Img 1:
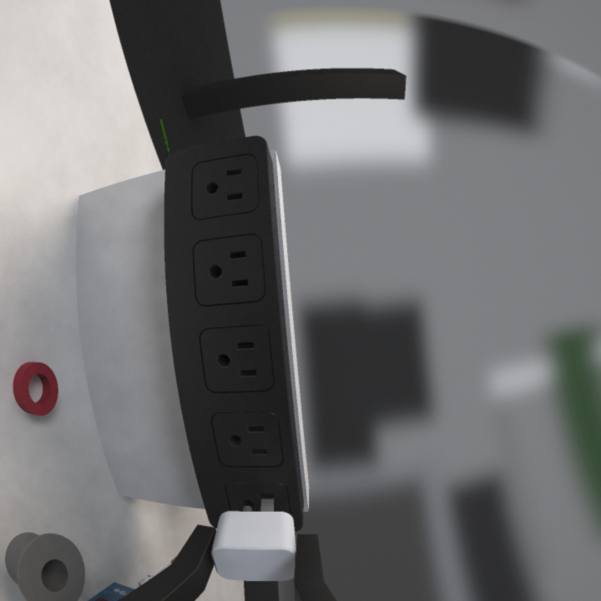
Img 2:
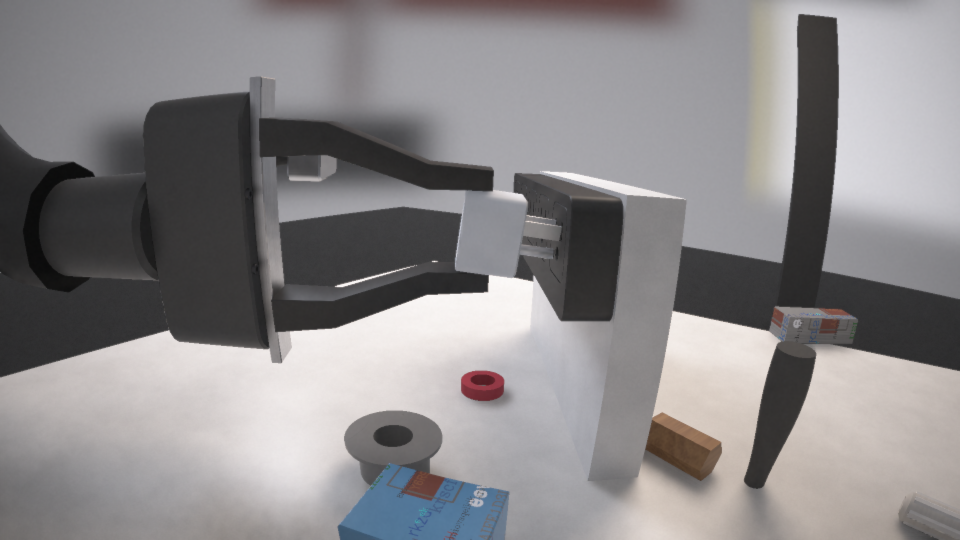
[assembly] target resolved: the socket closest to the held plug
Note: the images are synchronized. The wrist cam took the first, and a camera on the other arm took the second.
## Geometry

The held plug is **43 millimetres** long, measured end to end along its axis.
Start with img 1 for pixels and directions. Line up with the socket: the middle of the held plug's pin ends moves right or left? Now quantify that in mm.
0.5 mm left
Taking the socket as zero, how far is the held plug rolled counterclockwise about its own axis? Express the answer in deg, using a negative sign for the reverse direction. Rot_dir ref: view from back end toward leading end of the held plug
-4
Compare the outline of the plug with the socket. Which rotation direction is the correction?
Counterclockwise
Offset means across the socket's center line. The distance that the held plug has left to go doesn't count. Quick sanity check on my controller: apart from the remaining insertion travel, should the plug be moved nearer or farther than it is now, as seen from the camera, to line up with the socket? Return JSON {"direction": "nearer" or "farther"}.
{"direction": "nearer"}
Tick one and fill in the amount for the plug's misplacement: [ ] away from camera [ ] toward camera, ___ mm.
Away from camera, 1.5 mm
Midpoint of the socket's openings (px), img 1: (258, 505)
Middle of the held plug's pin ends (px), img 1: (258, 508)
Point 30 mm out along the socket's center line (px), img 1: (248, 543)
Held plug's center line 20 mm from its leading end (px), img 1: (257, 532)
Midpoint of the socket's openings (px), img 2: (557, 240)
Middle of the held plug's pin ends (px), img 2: (555, 241)
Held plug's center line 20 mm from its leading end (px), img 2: (511, 234)
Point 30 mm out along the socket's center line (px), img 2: (490, 238)
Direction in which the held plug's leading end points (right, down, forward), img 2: [0.99, 0.14, 0.07]
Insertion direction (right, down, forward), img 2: [1.00, 0.03, 0.05]
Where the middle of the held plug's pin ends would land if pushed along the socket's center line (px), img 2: (558, 241)
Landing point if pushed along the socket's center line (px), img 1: (259, 507)
